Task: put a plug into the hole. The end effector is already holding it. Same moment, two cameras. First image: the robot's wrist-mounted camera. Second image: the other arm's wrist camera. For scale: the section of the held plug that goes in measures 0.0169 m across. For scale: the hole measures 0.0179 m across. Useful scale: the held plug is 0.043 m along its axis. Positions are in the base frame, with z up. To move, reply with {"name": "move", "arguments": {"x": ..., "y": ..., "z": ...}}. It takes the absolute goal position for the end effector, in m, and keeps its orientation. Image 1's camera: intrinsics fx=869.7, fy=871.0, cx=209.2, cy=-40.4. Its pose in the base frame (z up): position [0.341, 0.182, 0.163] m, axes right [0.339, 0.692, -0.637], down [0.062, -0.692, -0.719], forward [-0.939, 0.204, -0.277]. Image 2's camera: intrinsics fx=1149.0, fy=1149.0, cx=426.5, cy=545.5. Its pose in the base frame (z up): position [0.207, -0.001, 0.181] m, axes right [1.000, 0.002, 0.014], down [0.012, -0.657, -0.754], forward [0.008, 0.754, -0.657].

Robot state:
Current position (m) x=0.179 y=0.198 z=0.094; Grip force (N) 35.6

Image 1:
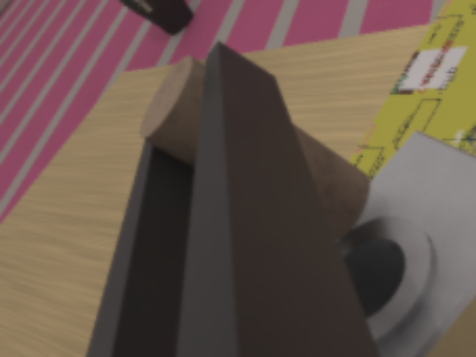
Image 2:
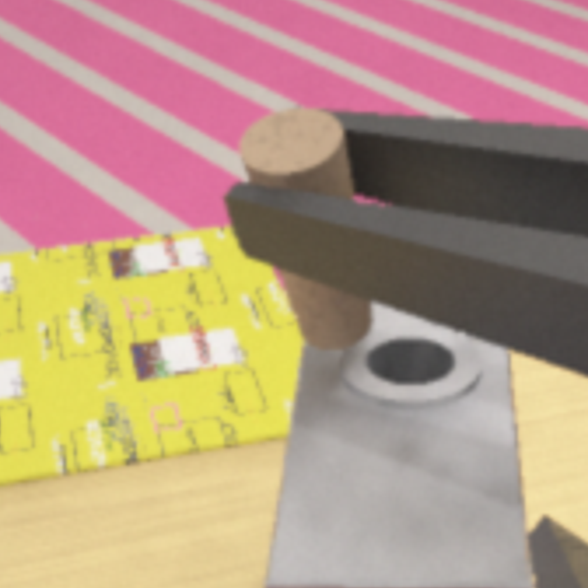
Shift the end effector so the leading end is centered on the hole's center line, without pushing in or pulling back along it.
{"name": "move", "arguments": {"x": 0.194, "y": 0.189, "z": 0.094}}
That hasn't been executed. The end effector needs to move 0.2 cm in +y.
{"name": "move", "arguments": {"x": 0.179, "y": 0.200, "z": 0.094}}
